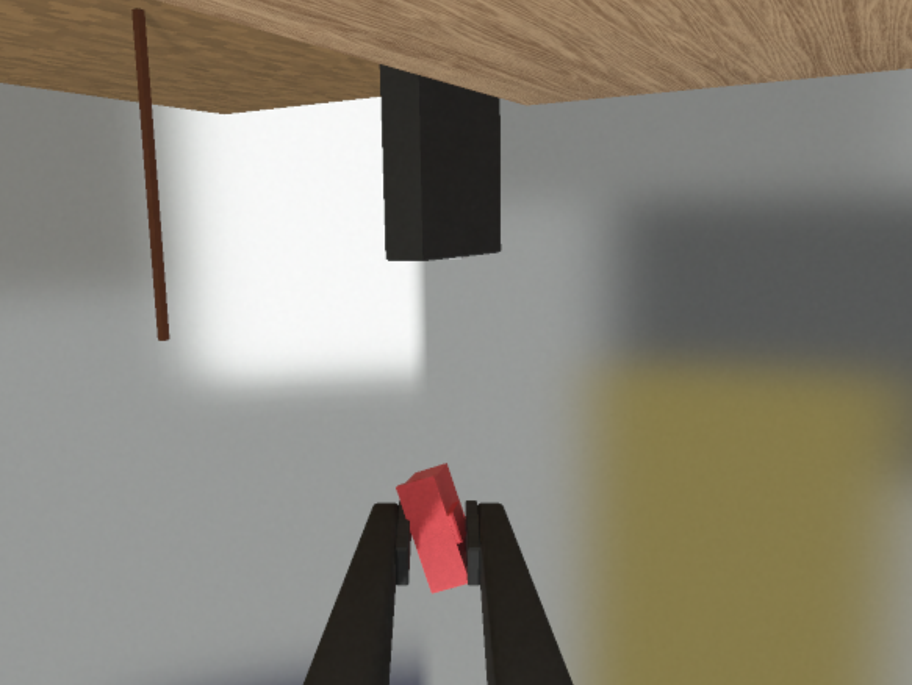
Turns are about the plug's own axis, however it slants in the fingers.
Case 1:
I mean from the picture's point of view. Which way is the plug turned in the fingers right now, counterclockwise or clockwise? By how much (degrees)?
counterclockwise, 19°

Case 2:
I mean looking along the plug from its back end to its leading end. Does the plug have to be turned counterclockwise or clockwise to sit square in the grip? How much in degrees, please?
clockwise, 19°
